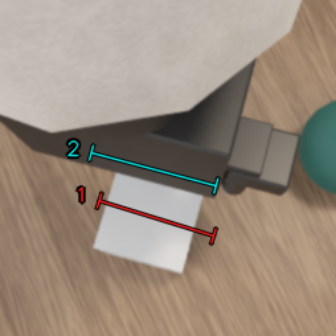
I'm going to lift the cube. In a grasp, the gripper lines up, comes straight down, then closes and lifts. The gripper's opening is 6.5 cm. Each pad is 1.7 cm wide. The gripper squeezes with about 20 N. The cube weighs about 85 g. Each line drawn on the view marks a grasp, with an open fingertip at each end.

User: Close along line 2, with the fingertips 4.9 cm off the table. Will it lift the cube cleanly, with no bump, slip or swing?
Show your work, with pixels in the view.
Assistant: Open fingertips: [91, 152] and [216, 185]
Way in: clear.
Between the pads: nothing. They close 0.4 cm short of it.
Answer: No
